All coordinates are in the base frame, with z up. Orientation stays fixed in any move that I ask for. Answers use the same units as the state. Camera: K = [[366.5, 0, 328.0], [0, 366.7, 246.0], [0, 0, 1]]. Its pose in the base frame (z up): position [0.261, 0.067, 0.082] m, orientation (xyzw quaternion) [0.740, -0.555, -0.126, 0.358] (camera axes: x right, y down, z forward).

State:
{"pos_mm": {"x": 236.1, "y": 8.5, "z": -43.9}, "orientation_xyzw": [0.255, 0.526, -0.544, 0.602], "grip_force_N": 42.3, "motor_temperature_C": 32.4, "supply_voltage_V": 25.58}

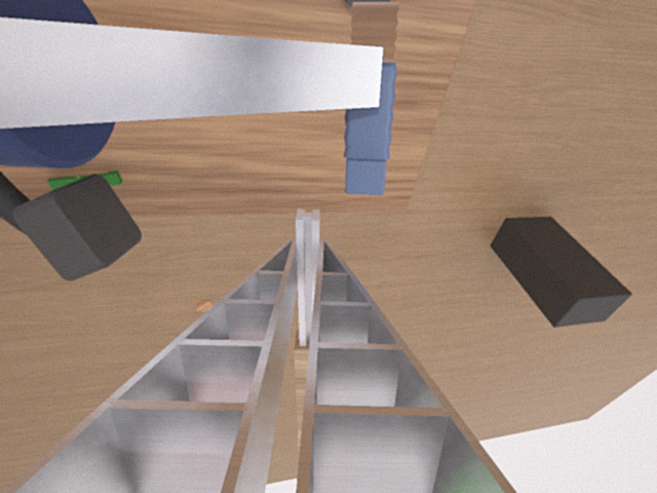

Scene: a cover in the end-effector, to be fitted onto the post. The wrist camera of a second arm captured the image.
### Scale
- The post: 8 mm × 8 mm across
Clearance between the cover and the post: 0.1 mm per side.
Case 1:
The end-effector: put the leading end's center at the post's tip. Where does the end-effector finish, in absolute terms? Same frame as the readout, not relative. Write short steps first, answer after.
Now at {"x": 236.1, "y": 8.5, "z": -43.9}
Move by {"x": -6.1, "y": 24.6, "z": 15.0}
x: 236.1 - 6.1 = 230.0
y: 8.5 + 24.6 = 33.1
z: -43.9 + 15.0 = -28.9
Answer: {"x": 230.0, "y": 33.1, "z": -28.9}
